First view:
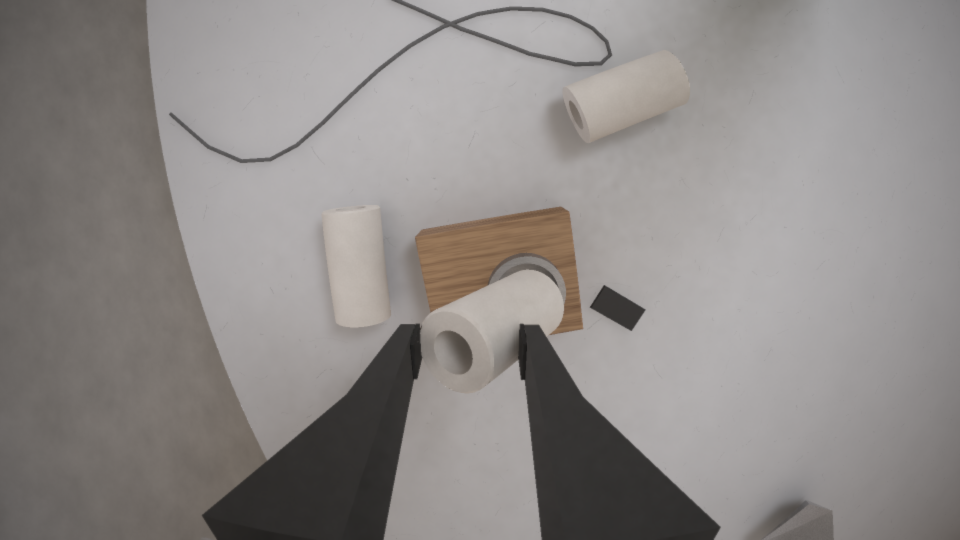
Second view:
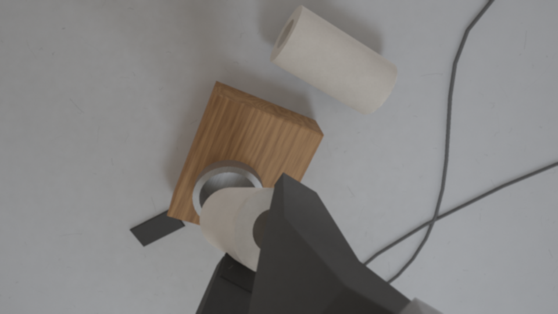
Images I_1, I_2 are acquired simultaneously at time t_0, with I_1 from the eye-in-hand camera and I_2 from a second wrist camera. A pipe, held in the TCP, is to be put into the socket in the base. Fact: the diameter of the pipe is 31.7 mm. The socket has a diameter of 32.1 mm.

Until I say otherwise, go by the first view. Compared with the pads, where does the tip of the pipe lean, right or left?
right
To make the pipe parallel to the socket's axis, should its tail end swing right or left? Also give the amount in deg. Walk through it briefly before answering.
Tip at x=531, y=303
50 mm back along its center line: x=469, y=342
If it were straight, that would be at x=545, y=349
The difference has a component of 71.6 px left
At about 2.84 px/mm, that's 71.6 / 2.84 = 25.2 mm
Its tail end leans asin(25.2 / 50) = 30° that way, so its tip points right
So: right, 30°
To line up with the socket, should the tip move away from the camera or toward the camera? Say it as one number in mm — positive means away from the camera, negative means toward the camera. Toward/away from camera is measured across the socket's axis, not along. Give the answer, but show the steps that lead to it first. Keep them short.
The first view: tip at x=531, y=303, socket at x=526, y=295
The second view: tip at x=230, y=218, socket at x=228, y=198
Let g be the gap along the axis, d the offset away from the first view's camera, and s the offset to the right in the first view
s ≈ 0.8 mm
In the first view it looks 4.3 mm out along the axis: 0.31 g + 0.95 d - 0.01 s = 4.3
In the second view it looks 10.1 mm out along the axis: 0.5 g - 0.18 d + 0.85 s = 10.1
Solving: g = 18.3 mm, d = -1.4 mm
So: 1.4
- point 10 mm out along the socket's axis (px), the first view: x=528, y=301
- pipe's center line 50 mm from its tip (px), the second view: x=264, y=228
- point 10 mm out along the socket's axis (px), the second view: x=228, y=208
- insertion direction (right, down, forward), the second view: [-0.10, -0.41, 0.91]
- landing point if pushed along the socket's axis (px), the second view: x=230, y=200
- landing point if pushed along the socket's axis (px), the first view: x=527, y=292
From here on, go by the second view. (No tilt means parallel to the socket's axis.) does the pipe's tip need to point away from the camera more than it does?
no
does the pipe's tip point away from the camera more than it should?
yes
